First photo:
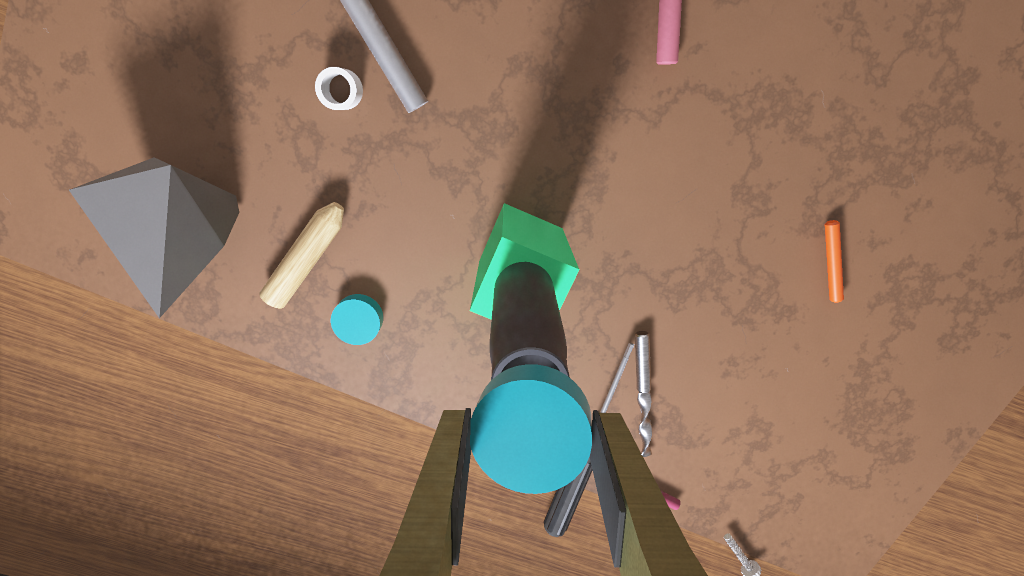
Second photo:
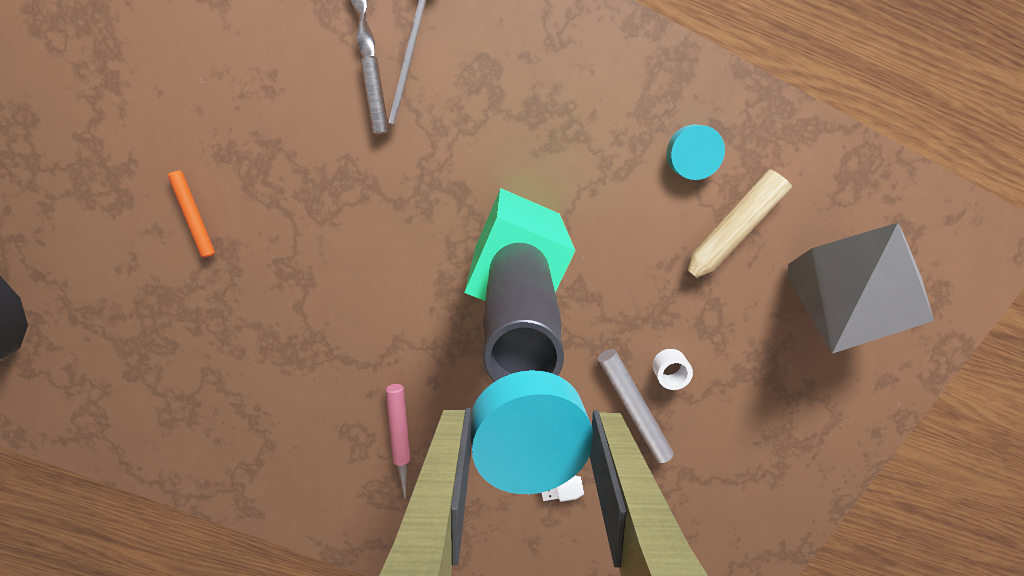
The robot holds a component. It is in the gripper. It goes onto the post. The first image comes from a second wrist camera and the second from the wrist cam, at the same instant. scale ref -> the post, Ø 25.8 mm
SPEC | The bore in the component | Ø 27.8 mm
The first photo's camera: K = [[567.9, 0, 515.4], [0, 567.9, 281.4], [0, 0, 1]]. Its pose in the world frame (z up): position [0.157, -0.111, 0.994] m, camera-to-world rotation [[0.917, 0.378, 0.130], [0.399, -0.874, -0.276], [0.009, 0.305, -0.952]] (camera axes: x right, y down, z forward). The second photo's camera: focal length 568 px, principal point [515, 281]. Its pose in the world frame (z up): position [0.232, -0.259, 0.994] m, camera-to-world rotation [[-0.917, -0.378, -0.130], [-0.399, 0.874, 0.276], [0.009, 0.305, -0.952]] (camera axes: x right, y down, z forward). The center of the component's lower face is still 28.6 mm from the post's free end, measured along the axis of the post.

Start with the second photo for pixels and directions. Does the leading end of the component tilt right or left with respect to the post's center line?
Left
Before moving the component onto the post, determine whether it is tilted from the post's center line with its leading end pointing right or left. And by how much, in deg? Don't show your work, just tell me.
Left, 7°
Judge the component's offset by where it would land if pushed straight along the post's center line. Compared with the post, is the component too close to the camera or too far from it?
Too far
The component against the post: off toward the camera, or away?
away
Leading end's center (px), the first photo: [533, 418]
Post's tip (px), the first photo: [530, 384]
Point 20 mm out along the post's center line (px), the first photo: [533, 417]
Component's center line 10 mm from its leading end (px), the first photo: [530, 435]
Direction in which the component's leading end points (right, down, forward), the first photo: [0.12, -0.21, 0.97]
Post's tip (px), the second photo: [523, 358]
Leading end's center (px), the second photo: [526, 419]
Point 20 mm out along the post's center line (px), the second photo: [525, 388]
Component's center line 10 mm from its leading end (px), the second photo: [533, 443]
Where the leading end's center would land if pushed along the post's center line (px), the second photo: [524, 371]
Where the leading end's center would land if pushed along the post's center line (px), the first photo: [530, 371]
